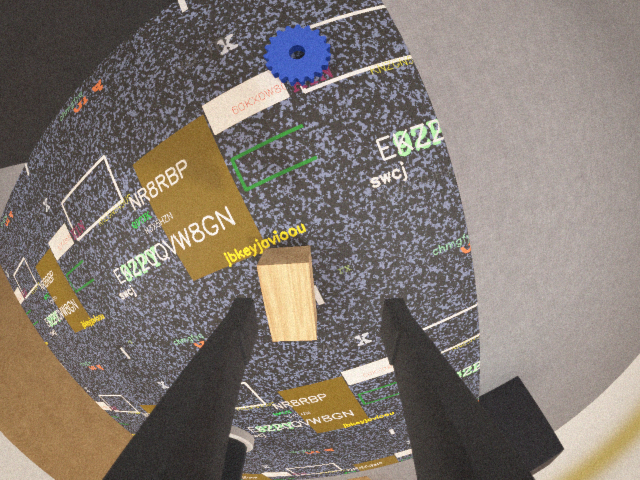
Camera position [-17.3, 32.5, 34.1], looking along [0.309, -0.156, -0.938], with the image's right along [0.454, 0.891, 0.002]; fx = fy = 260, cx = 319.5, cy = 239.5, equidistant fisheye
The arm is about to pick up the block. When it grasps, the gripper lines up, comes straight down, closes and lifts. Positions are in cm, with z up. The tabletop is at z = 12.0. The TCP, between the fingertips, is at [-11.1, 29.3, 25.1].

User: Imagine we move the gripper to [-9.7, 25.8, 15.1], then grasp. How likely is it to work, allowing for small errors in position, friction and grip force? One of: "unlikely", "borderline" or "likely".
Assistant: likely
